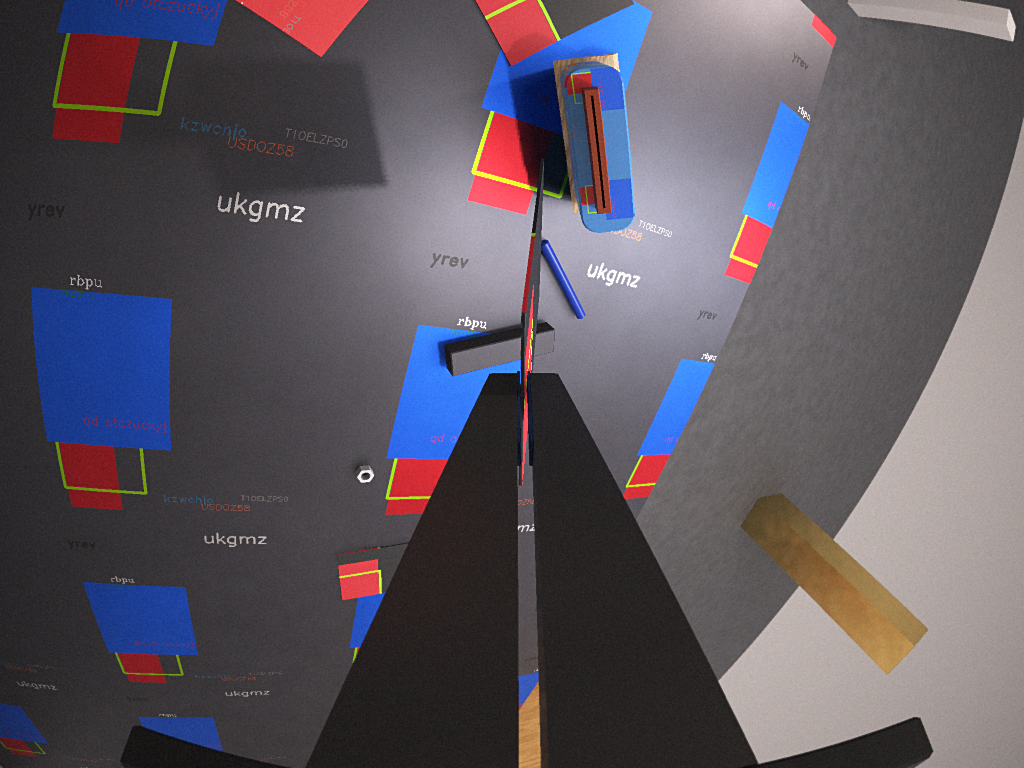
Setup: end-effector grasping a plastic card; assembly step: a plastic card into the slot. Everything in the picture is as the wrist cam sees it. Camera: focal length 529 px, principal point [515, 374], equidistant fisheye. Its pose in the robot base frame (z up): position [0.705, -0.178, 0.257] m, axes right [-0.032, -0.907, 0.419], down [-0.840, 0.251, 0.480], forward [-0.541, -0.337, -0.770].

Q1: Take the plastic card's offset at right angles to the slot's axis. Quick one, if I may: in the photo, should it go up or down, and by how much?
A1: Up, 14.1 mm
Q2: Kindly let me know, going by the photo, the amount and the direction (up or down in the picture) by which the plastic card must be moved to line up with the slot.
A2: Up, 14.1 mm
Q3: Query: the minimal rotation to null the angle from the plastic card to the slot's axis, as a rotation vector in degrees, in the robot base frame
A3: [3, 5, -3]
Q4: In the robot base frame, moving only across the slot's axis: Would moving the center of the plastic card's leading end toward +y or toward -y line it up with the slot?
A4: -y
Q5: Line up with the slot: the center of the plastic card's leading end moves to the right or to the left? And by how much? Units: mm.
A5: right, 26.9 mm
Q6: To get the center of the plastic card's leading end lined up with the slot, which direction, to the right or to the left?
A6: right
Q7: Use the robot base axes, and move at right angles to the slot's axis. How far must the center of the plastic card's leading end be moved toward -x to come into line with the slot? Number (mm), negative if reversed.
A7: -13.2
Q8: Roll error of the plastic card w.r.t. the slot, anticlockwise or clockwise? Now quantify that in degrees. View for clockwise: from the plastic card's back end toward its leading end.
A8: clockwise, 10°
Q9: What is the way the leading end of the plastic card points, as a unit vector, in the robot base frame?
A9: [0.17, -0.49, -0.85]
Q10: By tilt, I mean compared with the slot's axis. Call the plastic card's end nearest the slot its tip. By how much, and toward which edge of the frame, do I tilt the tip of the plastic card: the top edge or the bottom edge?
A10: 6° toward the bottom edge
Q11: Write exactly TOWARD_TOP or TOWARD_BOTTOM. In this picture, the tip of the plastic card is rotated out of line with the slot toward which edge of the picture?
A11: TOWARD_TOP
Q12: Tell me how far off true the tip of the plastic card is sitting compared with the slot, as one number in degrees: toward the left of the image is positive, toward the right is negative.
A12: -3°
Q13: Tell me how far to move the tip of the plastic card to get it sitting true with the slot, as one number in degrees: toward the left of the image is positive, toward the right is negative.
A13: 3°
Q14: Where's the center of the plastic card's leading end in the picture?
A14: [540, 231]
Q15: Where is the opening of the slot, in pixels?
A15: [598, 153]
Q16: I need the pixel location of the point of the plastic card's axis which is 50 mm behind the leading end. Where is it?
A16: [531, 316]
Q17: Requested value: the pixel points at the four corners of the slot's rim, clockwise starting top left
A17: [590, 97], [593, 97], [605, 205], [602, 206]
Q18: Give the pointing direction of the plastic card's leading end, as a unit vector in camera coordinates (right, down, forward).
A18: [0.08, -0.67, 0.73]
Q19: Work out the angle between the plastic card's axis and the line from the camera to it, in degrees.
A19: 27°
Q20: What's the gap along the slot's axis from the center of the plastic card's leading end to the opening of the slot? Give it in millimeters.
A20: Can't tell exactly when looking along the axis: roughly 59 to 85 mm. A side view would settle it.
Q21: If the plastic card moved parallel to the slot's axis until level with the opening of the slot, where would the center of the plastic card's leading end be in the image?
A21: [538, 180]
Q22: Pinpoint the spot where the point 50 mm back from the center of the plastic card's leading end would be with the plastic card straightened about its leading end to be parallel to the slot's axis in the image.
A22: [542, 299]
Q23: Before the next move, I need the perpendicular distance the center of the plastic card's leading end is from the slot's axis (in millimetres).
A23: 30.4 mm
